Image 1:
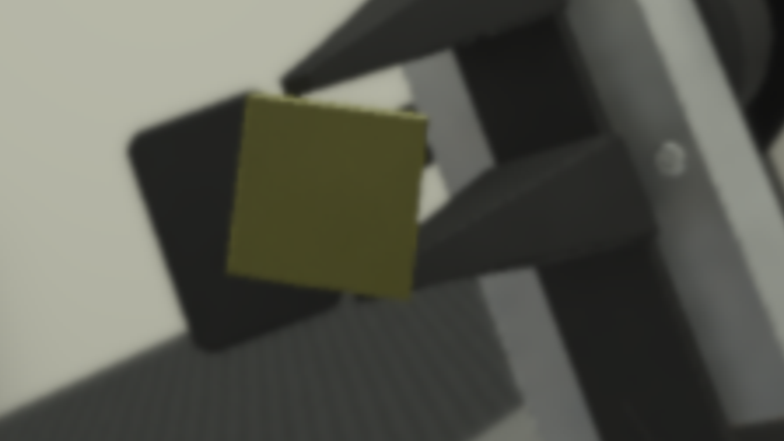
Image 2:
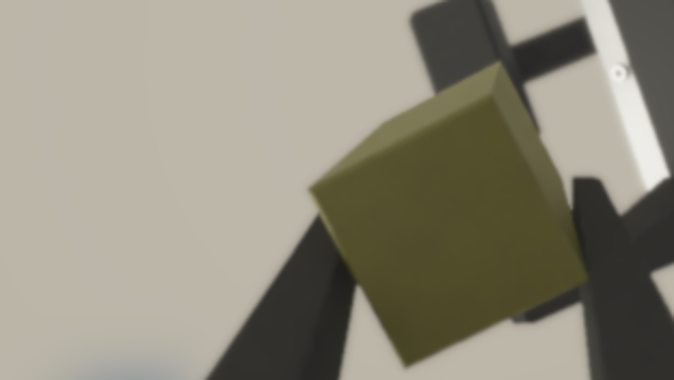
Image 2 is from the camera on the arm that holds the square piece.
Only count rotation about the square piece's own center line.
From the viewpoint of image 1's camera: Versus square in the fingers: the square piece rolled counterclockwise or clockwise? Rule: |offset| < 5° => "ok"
Clockwise
